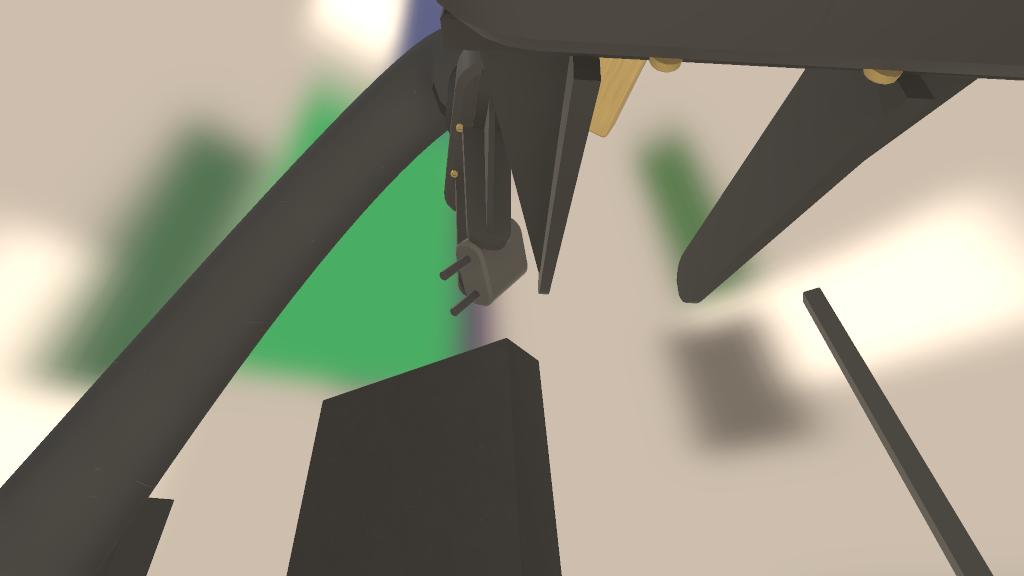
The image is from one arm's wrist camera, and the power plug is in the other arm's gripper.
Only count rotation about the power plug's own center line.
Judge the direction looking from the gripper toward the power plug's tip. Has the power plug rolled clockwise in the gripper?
Yes

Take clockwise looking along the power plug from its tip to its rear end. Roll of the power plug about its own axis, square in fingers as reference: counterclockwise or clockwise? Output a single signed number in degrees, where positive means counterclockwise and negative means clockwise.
31

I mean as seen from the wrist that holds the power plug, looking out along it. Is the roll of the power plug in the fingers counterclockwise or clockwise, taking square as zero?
Clockwise

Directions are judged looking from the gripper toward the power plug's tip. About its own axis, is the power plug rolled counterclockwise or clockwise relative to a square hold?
Clockwise
